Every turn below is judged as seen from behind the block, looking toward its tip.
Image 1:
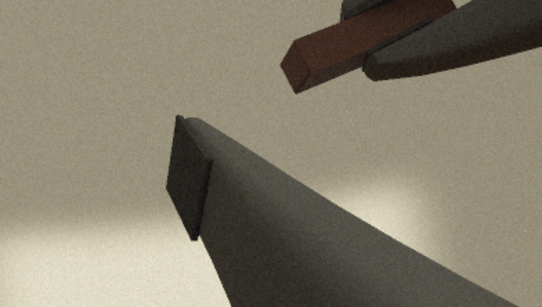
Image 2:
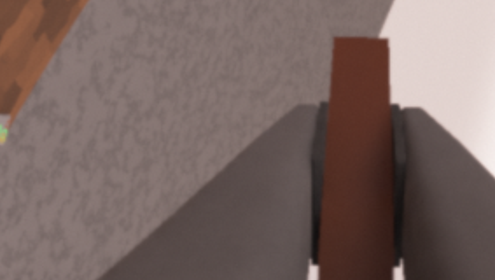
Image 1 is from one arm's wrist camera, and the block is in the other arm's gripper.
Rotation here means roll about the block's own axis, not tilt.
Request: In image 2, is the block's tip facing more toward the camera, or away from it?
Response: Away

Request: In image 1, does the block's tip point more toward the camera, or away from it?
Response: Toward
